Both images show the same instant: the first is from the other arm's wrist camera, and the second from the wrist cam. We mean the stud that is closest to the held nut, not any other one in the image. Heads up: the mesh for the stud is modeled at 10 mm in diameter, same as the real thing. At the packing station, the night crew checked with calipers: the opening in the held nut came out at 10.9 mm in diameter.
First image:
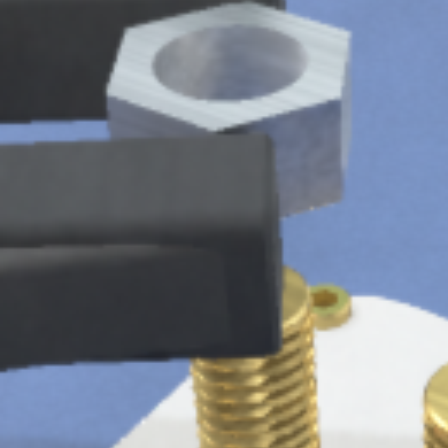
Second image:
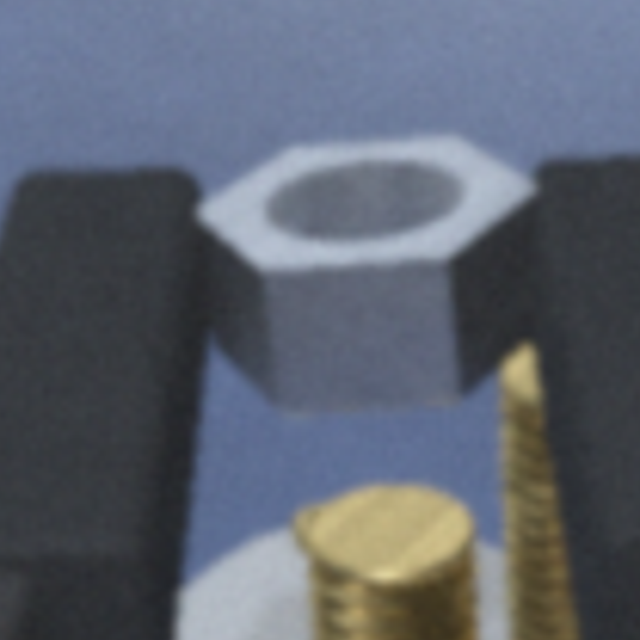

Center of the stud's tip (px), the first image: (247, 294)
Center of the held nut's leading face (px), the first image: (236, 166)
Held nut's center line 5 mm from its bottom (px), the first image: (232, 106)
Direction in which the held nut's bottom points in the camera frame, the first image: [0.03, 0.78, 0.62]
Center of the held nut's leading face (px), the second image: (381, 341)
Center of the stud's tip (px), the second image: (390, 527)
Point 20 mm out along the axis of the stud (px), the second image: (374, 204)
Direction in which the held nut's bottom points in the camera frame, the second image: [0.10, 0.93, 0.35]
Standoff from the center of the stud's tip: 12 mm
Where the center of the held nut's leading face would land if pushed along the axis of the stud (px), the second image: (390, 528)
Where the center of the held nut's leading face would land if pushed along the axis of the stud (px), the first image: (247, 294)
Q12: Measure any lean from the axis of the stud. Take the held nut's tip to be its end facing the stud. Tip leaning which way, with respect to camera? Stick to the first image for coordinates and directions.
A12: Toward the camera.
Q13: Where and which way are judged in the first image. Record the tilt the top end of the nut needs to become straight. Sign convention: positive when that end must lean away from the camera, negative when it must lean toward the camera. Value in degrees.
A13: -3°
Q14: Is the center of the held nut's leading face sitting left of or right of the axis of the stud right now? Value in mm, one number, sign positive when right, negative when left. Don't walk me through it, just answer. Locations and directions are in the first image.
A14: 0
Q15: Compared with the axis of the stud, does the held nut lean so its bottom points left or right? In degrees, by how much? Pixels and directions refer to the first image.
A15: Left, 1°
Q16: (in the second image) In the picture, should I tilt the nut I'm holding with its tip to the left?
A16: Yes
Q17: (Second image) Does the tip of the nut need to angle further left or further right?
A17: Further left
